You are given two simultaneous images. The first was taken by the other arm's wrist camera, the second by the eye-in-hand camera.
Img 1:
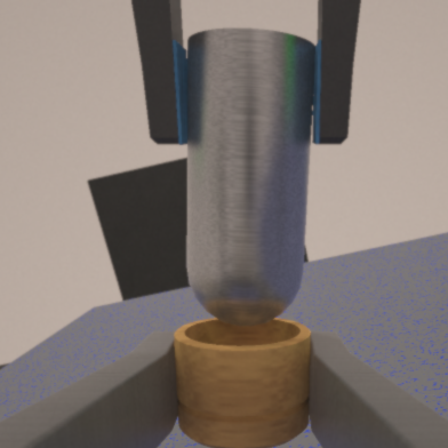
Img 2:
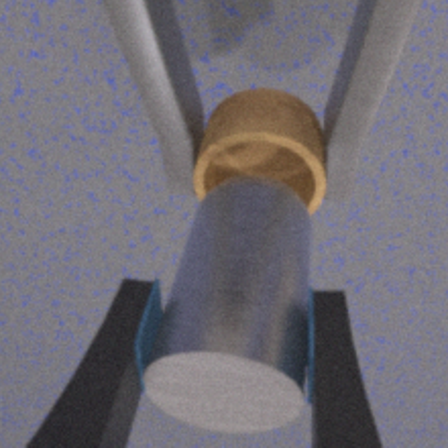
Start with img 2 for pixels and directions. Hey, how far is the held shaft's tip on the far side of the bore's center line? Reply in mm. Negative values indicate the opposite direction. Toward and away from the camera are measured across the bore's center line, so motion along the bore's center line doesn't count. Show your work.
Img 2: leading end at (258, 196), bore at (259, 185)
Img 1: leading end at (244, 323), bore at (242, 330)
Let g be the gap along the axis, d the offset away from img 2's camera, and s the offset to the right in img 2
s ≈ 0.1 mm
In img 2 it looks 3.2 mm out along the axis: 0.61 g + 0.79 d = 3.2
In img 1 it looks 1.8 mm out along the axis: 0.97 g + 0.24 d + 0.04 s = 1.8
Solving: g = 1.0 mm, d = 3.2 mm
=> +3.2

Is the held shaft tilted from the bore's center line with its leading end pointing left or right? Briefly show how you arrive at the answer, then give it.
Leading end at (258, 196)
50 mm back along its center line: (234, 329)
If it were straight, that would be at (245, 329)
The difference has a component of 10.6 px left
At about 4.73 px/mm, that's 10.6 / 4.73 = 2.2 mm
Its rear end leans asin(2.2 / 50) = 3° that way, so its leading end points right
=> Right
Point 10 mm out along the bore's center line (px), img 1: (242, 293)
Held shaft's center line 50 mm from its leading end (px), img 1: (249, 130)
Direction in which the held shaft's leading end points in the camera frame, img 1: [-0.04, 0.96, 0.27]
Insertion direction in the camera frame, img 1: [0.00, 0.96, 0.27]
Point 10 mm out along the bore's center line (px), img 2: (257, 207)
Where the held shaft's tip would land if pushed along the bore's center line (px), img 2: (258, 194)
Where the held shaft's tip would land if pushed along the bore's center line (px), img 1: (244, 327)
